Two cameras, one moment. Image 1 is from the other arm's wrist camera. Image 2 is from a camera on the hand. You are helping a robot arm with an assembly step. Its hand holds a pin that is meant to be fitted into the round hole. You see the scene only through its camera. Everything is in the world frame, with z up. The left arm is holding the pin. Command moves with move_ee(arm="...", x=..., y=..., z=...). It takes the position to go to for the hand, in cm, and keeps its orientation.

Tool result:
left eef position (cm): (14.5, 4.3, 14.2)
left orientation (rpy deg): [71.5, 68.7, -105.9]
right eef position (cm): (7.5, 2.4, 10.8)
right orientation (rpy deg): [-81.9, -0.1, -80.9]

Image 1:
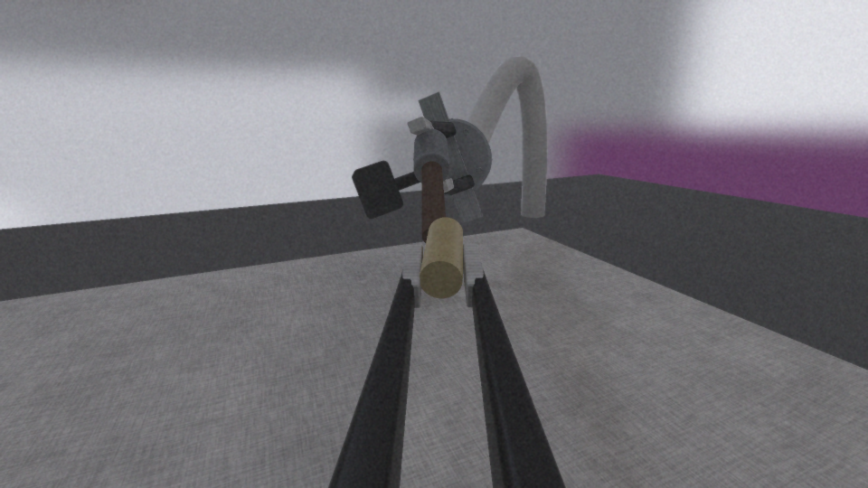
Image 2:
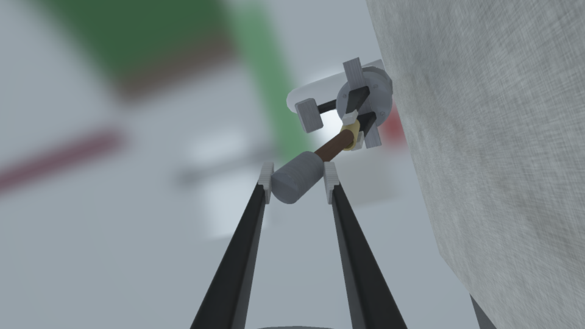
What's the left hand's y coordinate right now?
4.3
